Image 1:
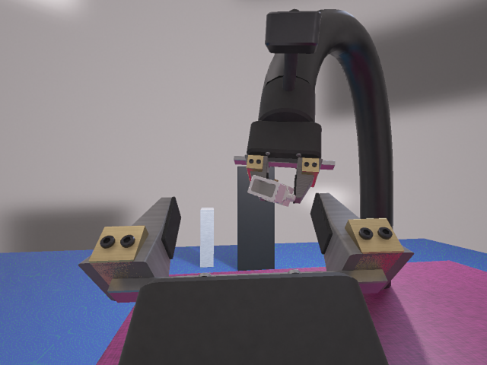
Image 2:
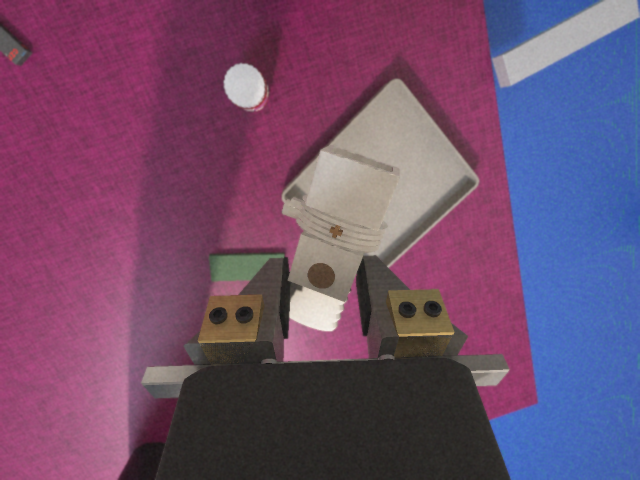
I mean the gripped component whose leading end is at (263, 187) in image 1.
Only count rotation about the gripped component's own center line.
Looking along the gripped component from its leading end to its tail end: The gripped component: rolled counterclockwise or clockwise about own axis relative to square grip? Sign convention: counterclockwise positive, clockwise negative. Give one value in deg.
-15
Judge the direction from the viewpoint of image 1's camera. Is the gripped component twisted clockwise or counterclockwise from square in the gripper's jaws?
clockwise
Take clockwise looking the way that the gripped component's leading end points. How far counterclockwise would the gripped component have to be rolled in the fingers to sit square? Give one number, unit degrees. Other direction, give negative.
-15
